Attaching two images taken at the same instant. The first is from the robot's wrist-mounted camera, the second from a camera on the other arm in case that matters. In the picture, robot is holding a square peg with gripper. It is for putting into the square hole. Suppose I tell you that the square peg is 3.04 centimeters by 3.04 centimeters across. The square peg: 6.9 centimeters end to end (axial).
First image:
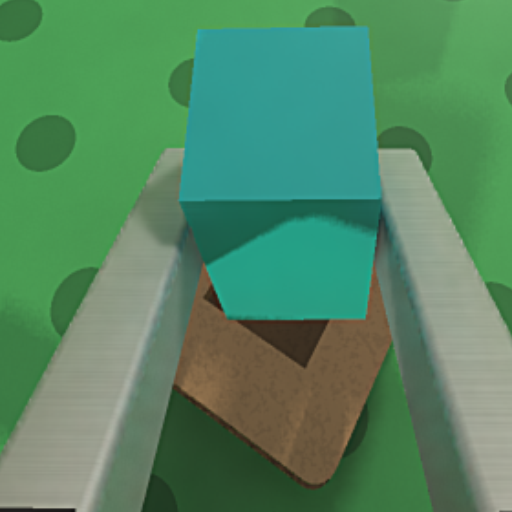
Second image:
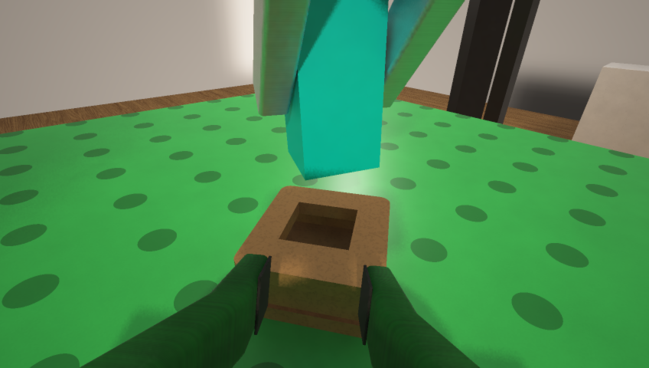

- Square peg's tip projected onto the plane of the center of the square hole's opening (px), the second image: (328, 225)
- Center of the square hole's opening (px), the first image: (283, 275)

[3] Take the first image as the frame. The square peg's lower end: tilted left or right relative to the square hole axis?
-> Right
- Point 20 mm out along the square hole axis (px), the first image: (283, 253)
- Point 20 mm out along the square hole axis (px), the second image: (321, 187)
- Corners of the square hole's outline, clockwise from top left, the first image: (265, 194), (362, 253), (305, 369), (202, 298)
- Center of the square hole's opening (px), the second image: (321, 223)
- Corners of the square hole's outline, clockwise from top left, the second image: (298, 201), (357, 209), (348, 250), (278, 239)

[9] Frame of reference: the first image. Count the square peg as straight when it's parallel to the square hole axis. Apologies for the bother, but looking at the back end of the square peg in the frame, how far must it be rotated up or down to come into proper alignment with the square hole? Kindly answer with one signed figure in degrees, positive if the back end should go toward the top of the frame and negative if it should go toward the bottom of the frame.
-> -1.6°

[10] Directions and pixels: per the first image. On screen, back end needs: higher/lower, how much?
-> Lower, 1.6°
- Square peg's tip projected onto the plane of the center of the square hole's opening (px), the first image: (295, 285)
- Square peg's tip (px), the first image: (296, 246)
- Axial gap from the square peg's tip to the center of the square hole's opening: 0.0347 m
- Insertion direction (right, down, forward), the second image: [-0.02, 0.88, 0.47]

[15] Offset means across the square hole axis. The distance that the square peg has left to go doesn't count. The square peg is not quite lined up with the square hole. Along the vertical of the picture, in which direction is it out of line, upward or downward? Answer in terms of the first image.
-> Downward

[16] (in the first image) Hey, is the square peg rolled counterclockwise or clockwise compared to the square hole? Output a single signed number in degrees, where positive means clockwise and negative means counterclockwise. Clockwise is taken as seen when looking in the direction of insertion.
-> -30.4
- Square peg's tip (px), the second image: (330, 158)

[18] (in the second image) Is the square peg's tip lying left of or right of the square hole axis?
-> Right

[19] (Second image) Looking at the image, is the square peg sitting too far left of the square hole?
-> No
